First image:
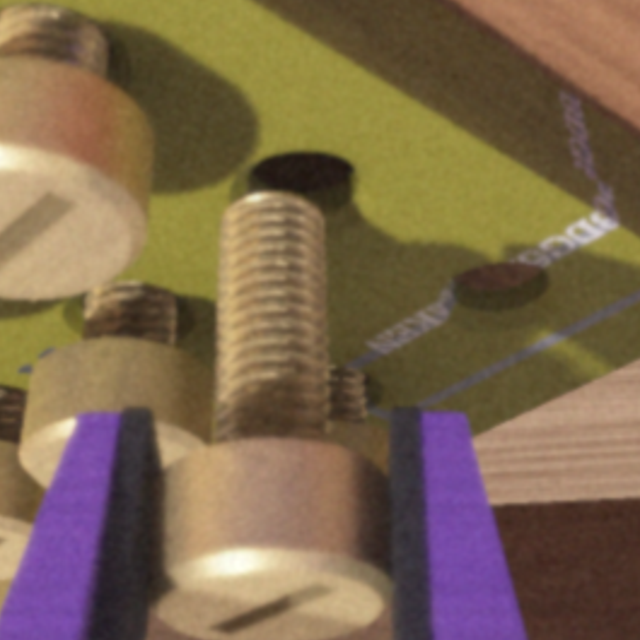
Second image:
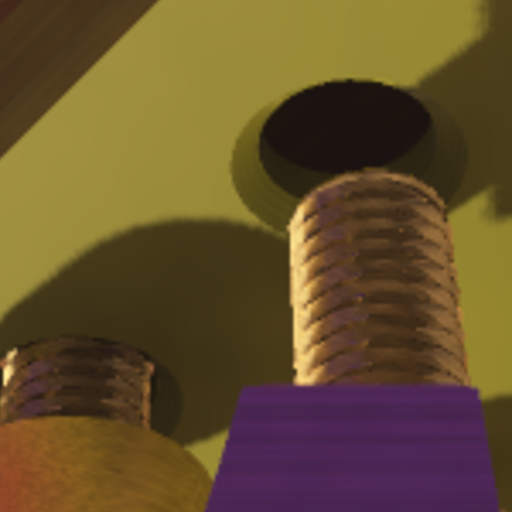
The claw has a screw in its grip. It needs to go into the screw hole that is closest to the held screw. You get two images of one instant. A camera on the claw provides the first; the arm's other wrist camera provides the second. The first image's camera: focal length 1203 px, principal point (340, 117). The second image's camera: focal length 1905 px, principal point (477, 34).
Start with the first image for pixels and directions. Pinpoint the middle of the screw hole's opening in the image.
(303, 197)

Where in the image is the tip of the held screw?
(272, 220)

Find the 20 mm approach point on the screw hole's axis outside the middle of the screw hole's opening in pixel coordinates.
(306, 384)

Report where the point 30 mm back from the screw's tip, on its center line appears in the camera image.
(271, 526)

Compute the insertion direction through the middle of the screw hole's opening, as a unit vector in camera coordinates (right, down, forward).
[-0.03, -0.76, 0.65]

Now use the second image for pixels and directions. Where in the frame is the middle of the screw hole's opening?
(349, 164)

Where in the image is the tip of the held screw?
(369, 221)

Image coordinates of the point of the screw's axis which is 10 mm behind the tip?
(380, 348)

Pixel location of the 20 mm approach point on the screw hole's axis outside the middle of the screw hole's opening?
(370, 432)

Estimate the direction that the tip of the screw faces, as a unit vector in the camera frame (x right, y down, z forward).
[-0.10, -0.66, 0.74]

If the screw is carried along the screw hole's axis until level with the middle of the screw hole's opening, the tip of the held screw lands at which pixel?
(367, 197)

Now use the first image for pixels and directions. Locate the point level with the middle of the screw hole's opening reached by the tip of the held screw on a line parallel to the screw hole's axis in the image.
(272, 203)

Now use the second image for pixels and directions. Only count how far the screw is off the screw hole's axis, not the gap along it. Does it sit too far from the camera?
Yes.

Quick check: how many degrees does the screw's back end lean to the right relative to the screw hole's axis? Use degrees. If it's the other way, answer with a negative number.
0

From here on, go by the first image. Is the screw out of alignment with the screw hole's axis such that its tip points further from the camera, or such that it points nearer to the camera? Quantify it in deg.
0 degrees
